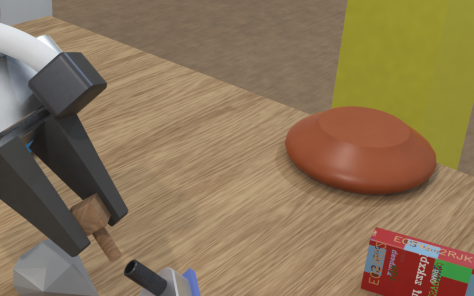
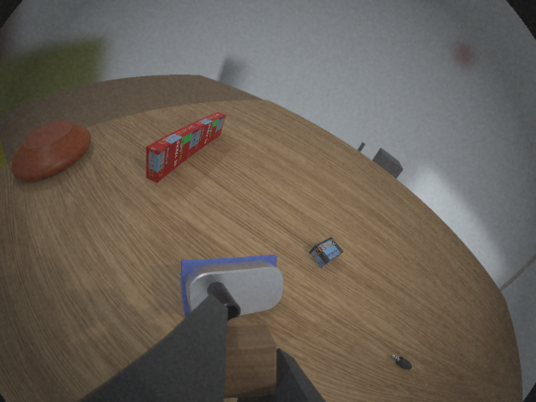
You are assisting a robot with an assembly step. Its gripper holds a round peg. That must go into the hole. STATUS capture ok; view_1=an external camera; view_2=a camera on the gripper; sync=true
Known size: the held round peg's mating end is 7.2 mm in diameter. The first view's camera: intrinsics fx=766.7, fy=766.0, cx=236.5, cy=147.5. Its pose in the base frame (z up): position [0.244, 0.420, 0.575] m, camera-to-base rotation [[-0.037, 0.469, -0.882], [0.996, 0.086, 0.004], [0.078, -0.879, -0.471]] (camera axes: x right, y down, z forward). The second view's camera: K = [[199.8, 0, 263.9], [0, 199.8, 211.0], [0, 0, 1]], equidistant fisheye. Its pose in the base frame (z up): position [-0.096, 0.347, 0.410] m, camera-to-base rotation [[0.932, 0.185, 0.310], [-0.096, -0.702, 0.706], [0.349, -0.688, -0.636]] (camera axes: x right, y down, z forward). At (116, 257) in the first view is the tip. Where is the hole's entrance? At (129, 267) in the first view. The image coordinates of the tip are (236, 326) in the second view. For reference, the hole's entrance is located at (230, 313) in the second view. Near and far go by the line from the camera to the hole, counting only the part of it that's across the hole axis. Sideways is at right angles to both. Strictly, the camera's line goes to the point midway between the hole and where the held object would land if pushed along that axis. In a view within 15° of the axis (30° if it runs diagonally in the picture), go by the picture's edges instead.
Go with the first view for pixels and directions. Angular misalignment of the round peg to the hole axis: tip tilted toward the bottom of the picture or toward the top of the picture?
down

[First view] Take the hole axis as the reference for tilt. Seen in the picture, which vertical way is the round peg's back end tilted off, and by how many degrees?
Up, 22°

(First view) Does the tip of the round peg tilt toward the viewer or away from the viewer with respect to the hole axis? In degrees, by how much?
toward, 9°

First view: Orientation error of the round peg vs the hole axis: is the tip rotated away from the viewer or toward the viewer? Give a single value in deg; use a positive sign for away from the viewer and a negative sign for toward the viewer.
-9

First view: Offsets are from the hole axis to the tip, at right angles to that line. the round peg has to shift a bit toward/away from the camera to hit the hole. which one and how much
toward, 0.7 mm

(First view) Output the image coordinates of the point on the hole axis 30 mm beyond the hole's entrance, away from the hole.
(85, 237)

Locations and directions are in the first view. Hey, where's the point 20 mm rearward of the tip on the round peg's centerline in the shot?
(95, 226)

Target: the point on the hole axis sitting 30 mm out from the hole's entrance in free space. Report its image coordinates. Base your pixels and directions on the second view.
(262, 360)

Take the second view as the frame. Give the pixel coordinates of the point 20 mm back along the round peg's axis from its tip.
(238, 349)

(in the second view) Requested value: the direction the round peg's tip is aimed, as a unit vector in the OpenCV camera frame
[-0.17, 0.19, 0.97]

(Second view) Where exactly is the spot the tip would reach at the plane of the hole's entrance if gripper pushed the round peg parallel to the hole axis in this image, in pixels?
(228, 313)

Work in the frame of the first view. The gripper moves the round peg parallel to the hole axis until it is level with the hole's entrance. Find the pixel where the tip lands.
(129, 266)
